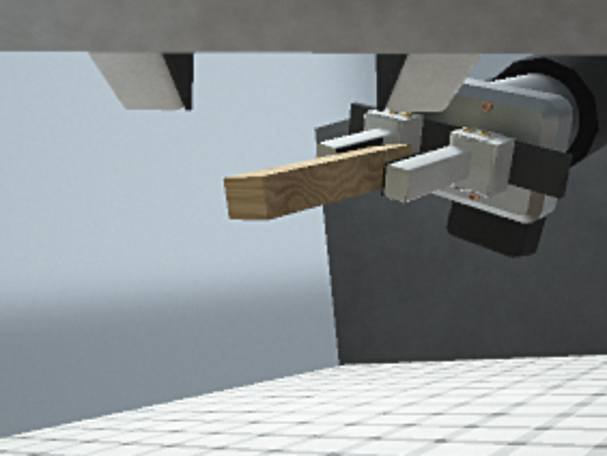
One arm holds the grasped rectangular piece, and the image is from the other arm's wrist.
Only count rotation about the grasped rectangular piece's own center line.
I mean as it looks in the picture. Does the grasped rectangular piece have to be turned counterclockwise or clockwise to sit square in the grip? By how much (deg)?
17 degrees clockwise
